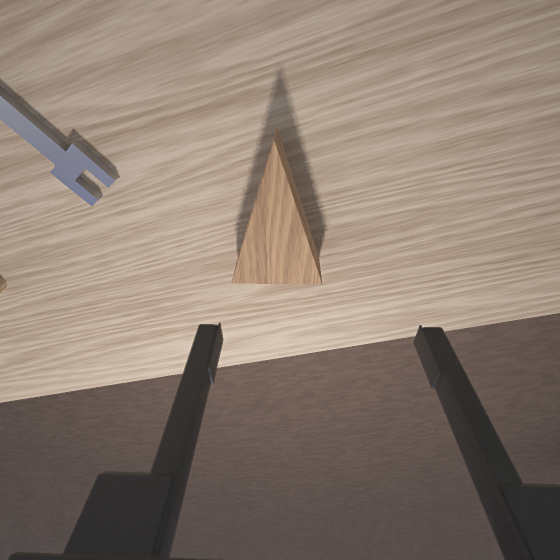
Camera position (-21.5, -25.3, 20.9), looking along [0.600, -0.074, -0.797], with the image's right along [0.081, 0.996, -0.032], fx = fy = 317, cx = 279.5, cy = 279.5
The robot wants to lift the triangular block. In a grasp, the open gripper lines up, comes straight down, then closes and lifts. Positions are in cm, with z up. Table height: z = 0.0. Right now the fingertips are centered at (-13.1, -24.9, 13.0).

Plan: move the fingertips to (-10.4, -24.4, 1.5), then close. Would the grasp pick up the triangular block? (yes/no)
no

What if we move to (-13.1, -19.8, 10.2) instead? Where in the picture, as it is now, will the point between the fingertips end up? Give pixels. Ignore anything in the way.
(436, 279)

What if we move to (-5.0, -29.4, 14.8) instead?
(227, 481)

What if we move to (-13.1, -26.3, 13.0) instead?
(279, 333)

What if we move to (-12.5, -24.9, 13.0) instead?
(318, 342)

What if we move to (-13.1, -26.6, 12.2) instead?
(272, 318)

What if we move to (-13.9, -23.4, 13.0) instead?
(362, 313)

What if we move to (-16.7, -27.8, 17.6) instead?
(170, 384)

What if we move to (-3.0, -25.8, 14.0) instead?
(303, 480)
